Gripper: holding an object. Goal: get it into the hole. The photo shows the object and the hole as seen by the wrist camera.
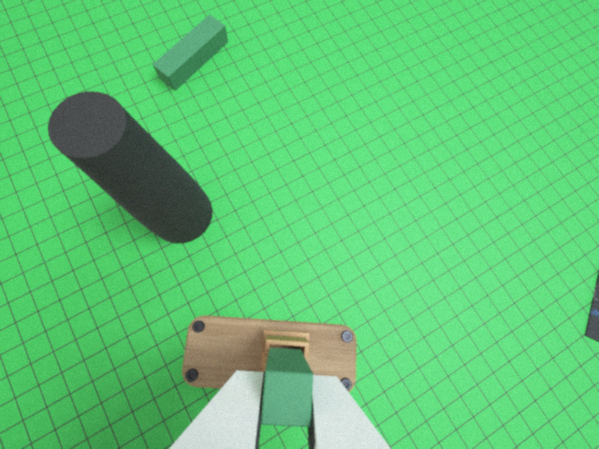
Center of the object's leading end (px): (284, 365)
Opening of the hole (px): (285, 364)
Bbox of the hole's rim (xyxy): [266, 344, 304, 384]
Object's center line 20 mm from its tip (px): (285, 375)
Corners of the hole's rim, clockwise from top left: (269, 344), (304, 346), (302, 384), (266, 382)
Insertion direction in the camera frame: [-0.06, 0.24, 0.97]

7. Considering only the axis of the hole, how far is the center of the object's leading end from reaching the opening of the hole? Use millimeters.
Hard to tell from nearly end-on: roughly 0 to 15 mm. A look from the side would help.
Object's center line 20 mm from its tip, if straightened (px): (285, 375)
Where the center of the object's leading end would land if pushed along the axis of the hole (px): (283, 364)

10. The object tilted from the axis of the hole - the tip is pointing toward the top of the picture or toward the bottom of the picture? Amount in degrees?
0 deg

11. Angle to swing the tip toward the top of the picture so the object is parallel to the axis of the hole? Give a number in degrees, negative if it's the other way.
0

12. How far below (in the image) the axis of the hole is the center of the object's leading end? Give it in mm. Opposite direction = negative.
0.0

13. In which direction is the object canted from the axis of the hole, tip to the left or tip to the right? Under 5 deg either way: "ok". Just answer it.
ok
